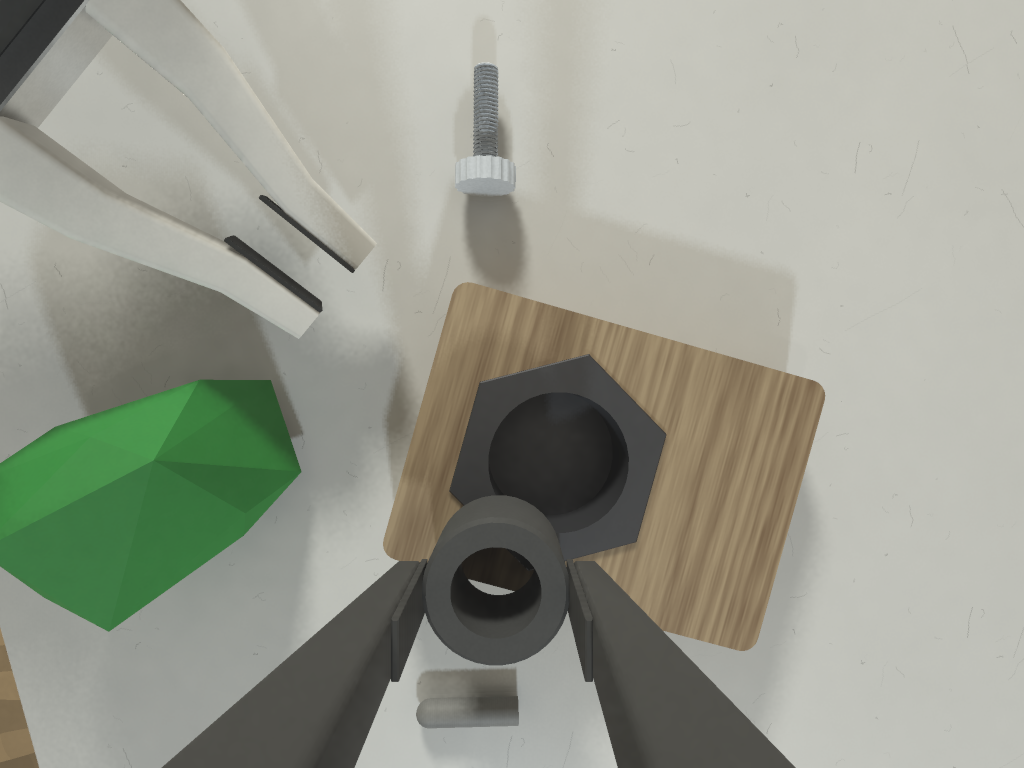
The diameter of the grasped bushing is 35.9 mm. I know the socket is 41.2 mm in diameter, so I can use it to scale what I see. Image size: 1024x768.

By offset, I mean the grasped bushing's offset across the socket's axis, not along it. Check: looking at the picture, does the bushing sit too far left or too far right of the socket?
Too far left

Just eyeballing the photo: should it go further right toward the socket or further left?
It should go further right.

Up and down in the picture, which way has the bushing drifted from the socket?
Down

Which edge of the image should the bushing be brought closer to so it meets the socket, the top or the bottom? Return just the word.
top

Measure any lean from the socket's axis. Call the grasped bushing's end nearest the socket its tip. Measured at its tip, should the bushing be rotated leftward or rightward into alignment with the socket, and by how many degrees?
Leftward, 2°
